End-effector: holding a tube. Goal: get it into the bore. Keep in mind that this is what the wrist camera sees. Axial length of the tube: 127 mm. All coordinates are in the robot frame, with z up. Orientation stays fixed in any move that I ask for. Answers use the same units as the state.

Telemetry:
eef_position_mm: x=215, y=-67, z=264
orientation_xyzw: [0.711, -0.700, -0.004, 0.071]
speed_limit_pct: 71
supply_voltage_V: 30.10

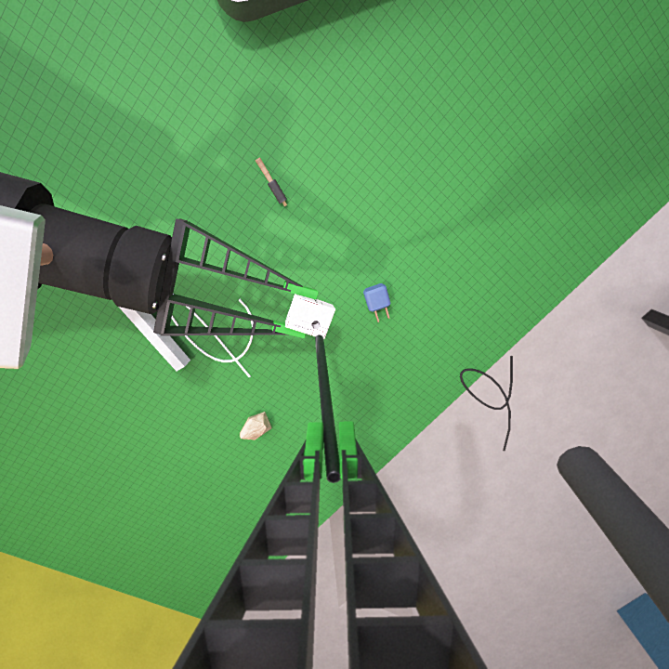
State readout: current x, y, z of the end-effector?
x=215, y=-67, z=264
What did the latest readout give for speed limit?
71%
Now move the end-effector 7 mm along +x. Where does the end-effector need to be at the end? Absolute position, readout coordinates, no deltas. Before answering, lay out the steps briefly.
Now at x=215, y=-67, z=264
Move by x=7, y=0, z=0
x: 215 + 7 = 222
y: -67 + 0 = -67
z: 264 + 0 = 264
Final answer: x=222, y=-67, z=264
